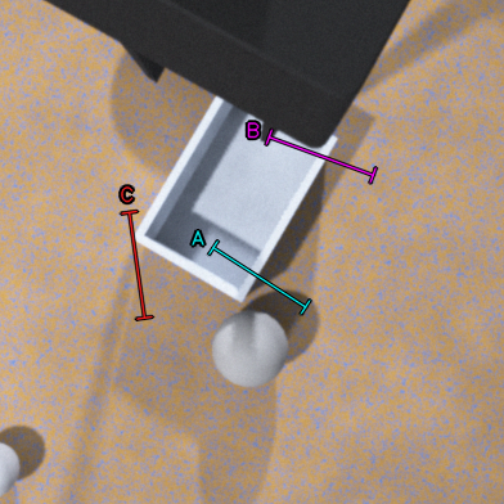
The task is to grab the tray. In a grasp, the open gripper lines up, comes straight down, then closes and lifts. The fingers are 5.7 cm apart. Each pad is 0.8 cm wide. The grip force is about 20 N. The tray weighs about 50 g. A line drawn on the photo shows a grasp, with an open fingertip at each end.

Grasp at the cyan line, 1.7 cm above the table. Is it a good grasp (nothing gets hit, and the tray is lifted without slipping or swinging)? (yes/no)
yes
